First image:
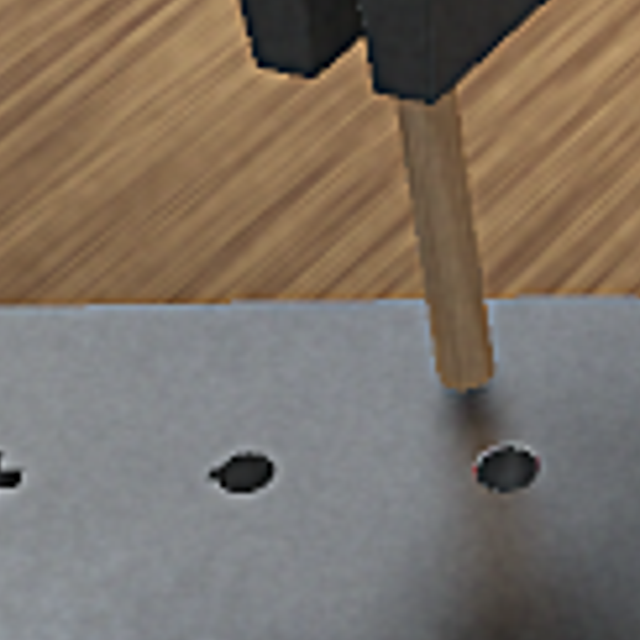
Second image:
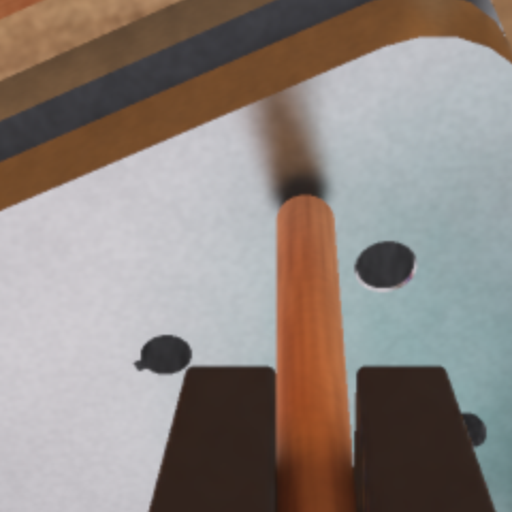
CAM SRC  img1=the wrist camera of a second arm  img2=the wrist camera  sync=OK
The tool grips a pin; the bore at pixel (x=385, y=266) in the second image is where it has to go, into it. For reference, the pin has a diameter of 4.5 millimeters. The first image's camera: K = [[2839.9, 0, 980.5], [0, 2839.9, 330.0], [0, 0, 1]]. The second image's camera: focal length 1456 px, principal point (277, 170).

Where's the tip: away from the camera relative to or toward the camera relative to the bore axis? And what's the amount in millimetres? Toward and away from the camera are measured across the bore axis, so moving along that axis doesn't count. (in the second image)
7.4 mm toward
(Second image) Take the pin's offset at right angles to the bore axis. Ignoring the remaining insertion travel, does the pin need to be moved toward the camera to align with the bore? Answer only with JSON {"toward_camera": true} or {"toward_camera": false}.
{"toward_camera": false}
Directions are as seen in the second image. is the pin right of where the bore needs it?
no
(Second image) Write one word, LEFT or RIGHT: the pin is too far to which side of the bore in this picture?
LEFT
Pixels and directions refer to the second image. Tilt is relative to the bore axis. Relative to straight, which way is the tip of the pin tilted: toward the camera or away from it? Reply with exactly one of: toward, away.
away
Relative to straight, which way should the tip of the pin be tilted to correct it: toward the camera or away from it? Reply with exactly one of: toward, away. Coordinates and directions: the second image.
toward
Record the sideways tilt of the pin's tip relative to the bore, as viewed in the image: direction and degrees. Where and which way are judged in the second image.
Right, 3.0°
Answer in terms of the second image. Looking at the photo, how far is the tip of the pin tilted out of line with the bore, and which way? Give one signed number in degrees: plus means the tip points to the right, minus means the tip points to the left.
3.0°
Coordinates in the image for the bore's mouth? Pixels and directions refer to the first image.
(507, 467)
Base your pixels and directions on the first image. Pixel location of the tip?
(466, 372)
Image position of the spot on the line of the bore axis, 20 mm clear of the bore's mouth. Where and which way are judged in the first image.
(477, 276)
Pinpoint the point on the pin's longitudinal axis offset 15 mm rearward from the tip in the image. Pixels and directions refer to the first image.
(442, 210)
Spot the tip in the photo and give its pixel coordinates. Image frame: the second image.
(305, 221)
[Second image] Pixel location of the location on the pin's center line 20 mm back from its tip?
(310, 364)
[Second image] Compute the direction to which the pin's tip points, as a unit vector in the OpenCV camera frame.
[0.00, -0.43, 0.90]
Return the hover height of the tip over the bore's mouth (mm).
1.9
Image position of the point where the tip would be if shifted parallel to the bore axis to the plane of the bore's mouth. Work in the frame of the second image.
(303, 207)
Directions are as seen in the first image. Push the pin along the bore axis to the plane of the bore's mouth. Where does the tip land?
(469, 389)
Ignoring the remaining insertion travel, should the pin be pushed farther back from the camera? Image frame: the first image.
No.
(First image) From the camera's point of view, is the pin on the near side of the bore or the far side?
The far side.
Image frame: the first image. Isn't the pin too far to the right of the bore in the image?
No
